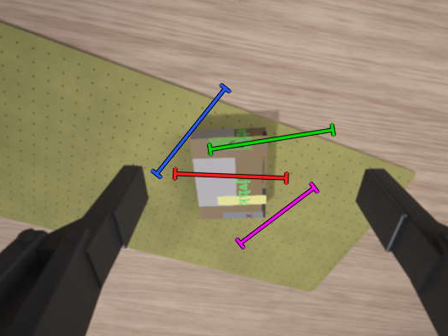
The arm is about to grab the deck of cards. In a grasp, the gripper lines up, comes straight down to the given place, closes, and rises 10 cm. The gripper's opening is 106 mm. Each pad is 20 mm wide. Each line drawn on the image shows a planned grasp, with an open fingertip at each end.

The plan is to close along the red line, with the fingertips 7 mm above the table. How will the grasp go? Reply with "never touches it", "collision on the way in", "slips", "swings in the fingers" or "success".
success
